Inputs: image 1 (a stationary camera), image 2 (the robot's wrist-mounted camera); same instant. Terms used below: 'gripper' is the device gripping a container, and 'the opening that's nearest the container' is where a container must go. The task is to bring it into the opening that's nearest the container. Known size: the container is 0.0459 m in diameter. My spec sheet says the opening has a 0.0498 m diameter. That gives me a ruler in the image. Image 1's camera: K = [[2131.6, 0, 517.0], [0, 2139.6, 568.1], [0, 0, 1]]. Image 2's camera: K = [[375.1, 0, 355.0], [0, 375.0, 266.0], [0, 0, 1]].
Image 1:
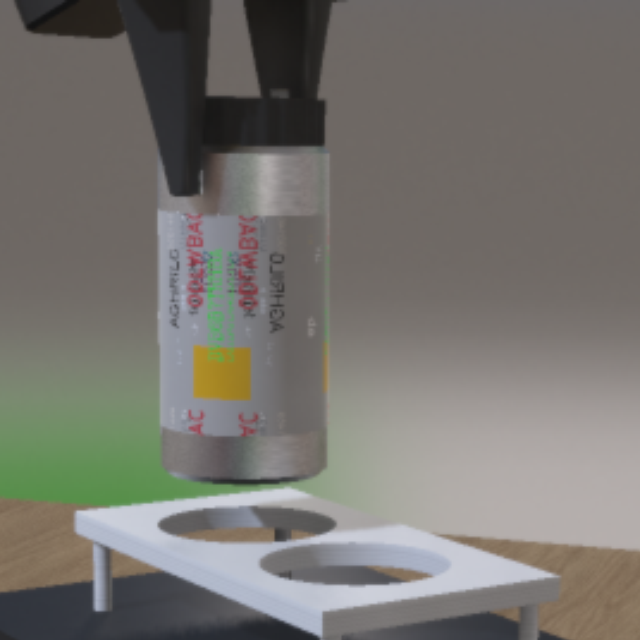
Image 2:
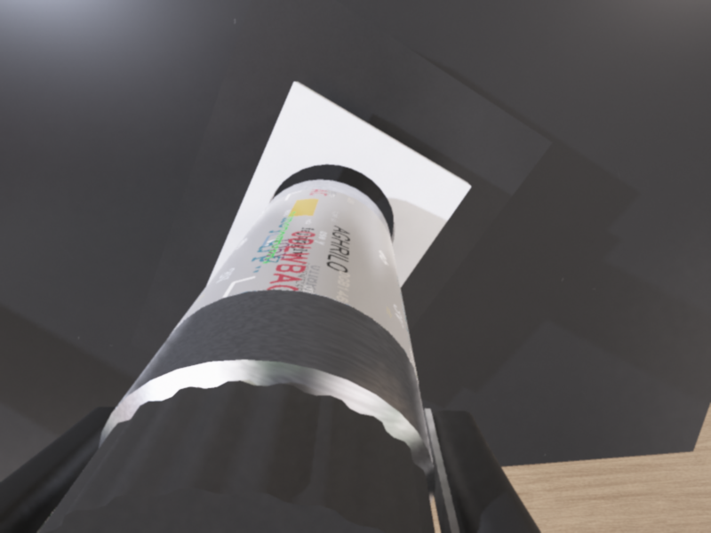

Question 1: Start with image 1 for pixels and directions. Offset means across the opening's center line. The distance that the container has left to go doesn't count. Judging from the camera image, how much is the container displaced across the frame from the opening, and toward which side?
0.7 mm toward the left
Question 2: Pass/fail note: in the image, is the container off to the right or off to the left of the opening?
Off to the left
